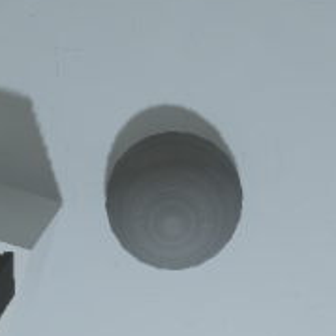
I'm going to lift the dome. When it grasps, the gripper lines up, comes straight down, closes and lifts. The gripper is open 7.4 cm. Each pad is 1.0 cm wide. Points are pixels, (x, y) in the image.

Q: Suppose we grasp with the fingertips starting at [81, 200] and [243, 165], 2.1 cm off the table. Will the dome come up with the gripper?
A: No
